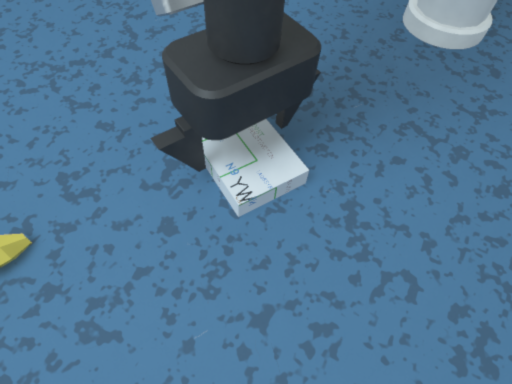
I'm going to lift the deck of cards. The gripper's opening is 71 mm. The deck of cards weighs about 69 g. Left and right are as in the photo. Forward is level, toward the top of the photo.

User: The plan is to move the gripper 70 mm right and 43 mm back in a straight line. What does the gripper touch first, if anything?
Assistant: The deck of cards
